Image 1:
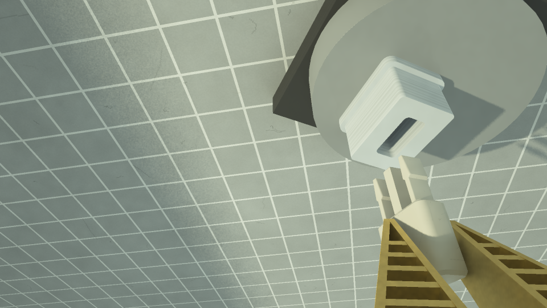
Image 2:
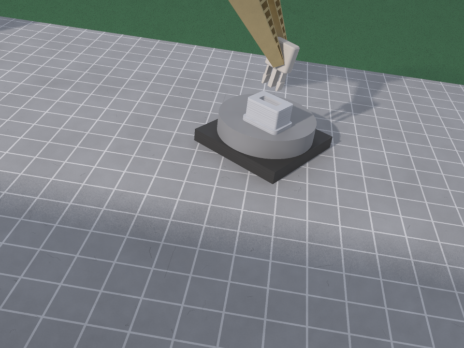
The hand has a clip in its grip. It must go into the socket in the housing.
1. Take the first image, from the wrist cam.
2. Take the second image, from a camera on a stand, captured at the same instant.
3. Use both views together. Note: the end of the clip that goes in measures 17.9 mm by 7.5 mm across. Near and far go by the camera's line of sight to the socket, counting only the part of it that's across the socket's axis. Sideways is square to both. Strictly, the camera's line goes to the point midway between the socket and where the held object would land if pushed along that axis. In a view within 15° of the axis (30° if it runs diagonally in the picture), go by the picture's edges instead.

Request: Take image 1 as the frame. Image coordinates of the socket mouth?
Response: (400, 138)

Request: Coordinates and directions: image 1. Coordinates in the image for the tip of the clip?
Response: (395, 170)

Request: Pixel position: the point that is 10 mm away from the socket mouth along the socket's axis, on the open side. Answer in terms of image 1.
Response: (406, 158)

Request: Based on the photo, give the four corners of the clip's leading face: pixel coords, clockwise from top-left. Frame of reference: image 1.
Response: (372, 180), (401, 155), (420, 158), (390, 183)

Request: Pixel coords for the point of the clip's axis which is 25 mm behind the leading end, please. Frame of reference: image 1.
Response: (416, 241)

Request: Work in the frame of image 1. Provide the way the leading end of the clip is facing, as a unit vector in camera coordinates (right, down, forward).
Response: [-0.07, -0.82, 0.57]

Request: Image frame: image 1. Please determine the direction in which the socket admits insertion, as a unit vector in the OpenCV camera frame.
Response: [-0.01, -0.72, 0.69]

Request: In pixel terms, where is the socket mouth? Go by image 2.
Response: (270, 100)

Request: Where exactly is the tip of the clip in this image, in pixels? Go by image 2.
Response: (271, 86)

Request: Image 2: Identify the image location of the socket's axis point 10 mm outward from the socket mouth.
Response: (272, 89)

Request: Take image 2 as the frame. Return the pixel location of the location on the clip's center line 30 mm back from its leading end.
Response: (283, 51)

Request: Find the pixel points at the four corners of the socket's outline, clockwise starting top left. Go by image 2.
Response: (258, 98), (264, 95), (282, 103), (276, 106)

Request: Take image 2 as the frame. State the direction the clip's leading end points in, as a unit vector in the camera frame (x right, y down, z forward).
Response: [-0.27, 0.80, 0.53]

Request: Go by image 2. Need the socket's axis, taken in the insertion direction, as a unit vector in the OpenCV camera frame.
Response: [-0.11, 0.82, 0.56]

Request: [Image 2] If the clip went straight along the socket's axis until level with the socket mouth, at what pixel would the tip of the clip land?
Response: (268, 103)

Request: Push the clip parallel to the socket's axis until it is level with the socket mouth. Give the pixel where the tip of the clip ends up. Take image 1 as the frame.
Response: (385, 138)

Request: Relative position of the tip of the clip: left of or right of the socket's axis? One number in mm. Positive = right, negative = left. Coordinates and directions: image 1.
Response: -4.6

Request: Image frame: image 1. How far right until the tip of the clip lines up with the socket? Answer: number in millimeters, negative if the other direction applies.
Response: 4.6

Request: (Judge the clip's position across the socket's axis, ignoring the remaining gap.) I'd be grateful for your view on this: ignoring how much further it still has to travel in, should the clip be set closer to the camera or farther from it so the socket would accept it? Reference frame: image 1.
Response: farther

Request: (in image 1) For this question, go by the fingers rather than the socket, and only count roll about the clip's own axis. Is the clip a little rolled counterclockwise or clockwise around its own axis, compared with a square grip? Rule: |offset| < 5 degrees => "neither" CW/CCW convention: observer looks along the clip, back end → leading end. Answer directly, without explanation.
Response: Clockwise

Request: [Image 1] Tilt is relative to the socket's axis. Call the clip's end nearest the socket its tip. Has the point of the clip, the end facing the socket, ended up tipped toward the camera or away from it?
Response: Toward the camera

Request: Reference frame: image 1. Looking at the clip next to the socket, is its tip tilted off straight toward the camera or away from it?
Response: Its tip is tilted off toward the camera.

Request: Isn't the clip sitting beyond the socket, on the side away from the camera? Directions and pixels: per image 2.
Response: No

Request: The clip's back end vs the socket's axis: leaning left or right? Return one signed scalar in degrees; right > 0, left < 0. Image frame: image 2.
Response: 9.2
